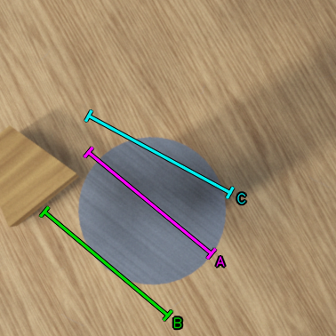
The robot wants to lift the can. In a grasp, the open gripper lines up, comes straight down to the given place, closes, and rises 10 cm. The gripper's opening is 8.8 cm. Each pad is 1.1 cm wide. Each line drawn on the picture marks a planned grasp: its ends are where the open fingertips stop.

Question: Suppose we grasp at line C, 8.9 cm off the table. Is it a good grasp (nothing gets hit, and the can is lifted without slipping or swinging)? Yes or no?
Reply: No
